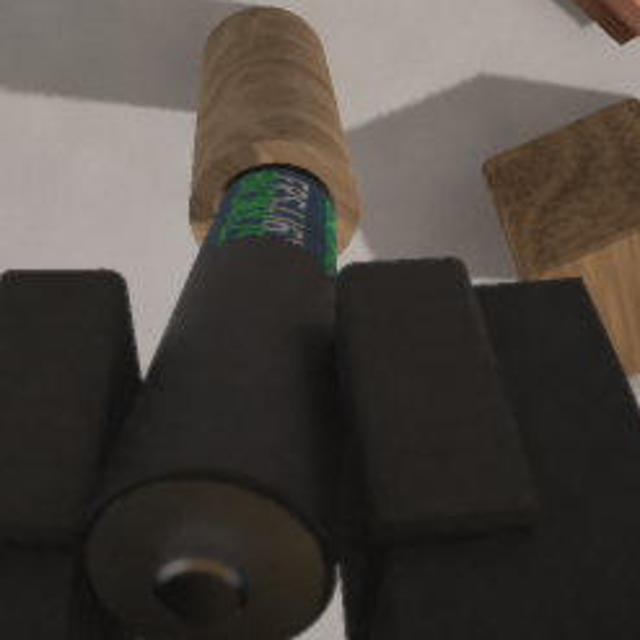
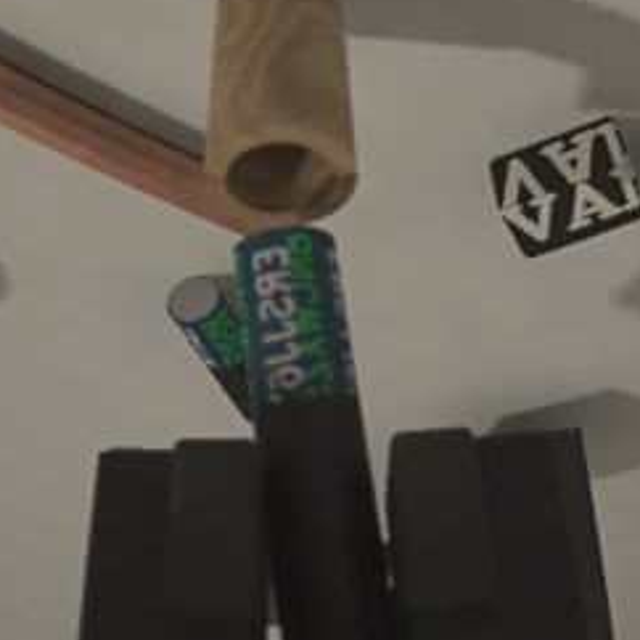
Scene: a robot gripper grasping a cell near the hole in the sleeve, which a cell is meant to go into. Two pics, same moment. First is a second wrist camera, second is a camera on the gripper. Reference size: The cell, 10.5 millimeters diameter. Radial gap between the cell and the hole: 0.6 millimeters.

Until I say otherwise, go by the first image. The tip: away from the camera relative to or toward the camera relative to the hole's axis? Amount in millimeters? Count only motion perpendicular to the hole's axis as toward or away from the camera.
3.0 mm toward

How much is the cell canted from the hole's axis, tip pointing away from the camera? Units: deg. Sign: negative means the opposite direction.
+17.1

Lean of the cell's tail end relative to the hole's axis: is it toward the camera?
Yes

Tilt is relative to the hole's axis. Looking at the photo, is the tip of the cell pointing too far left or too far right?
It's pointing too far right.

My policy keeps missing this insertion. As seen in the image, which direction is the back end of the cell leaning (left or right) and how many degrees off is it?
Left, 4.8 degrees
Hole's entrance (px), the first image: [274, 215]
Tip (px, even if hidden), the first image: [275, 226]
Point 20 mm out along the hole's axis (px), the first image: [285, 364]
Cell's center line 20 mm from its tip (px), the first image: [256, 324]
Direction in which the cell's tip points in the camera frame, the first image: [0.11, -0.20, 0.97]
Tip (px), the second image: [283, 242]
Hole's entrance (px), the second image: [280, 179]
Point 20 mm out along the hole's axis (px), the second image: [282, 344]
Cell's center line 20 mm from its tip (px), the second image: [309, 433]
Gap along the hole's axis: 6.0 mm
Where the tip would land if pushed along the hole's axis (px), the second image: [283, 197]
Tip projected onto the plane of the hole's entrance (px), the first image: [272, 188]
